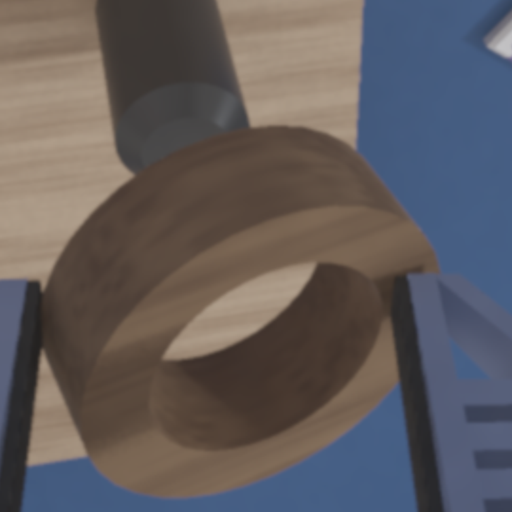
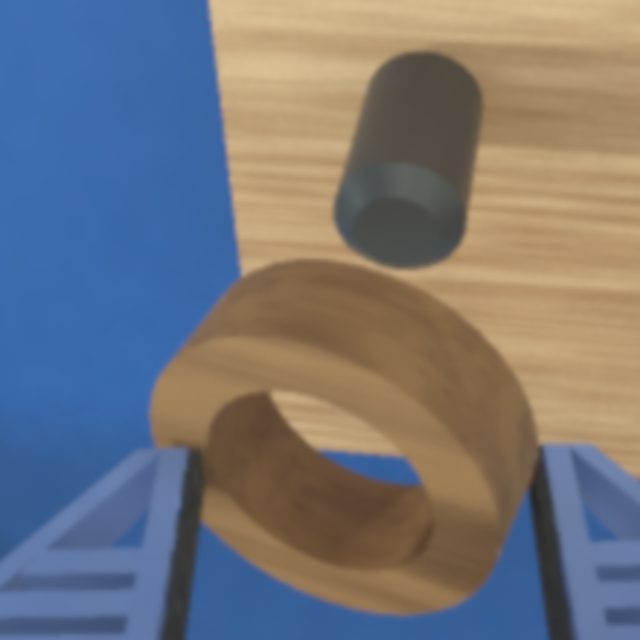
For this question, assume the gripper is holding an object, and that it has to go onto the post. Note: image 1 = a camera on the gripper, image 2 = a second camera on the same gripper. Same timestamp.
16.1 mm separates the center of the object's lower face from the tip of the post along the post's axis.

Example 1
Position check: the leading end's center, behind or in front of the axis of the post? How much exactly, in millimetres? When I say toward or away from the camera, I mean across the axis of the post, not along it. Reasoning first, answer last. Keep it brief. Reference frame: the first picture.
The first picture: leading end at x=216, y=271, post at x=186, y=151
The second picture: leading end at x=367, y=400, post at x=396, y=233
Let g be the gap along the axis, d the offset away from the first picture's camera, and s the offset to the right in the first picture
s ≈ 0.4 mm
In the first picture it looks 8.7 mm out along the axis: 0.68 g + 0.73 d = 8.7
In the second picture it looks 12.5 mm out along the axis: 0.63 g - 0.75 d + 0.22 s = 12.5
Solving: g = 16.1 mm, d = -3.1 mm
Answer: 3.1 mm in front

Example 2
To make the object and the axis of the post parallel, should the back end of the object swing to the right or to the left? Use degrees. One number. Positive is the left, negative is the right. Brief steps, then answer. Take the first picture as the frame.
Leading end at x=216, y=271
10 mm back along its center line: x=278, y=375
If it were straight, that would be at x=241, y=385
The difference has a component of 39.0 px to the right
At about 15.43 px/mm, that's 39.0 / 15.43 = 2.5 mm
Its back end leans asin(2.5 / 10) = 14° that way, so its leading end points to the left
Answer: 14

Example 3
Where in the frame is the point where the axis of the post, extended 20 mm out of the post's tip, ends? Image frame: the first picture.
x=226, y=343

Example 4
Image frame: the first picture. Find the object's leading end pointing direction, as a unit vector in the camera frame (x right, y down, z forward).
[-0.43, -0.56, 0.71]

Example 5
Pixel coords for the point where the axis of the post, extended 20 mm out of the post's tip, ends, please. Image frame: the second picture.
x=358, y=409

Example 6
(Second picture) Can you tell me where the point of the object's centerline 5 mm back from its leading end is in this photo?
x=339, y=448

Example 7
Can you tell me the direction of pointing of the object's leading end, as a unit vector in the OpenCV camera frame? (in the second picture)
[0.37, -0.57, 0.73]

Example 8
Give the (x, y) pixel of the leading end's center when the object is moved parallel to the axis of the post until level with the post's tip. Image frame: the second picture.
x=396, y=262

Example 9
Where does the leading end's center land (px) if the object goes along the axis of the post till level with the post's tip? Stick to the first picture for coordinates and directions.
x=184, y=123
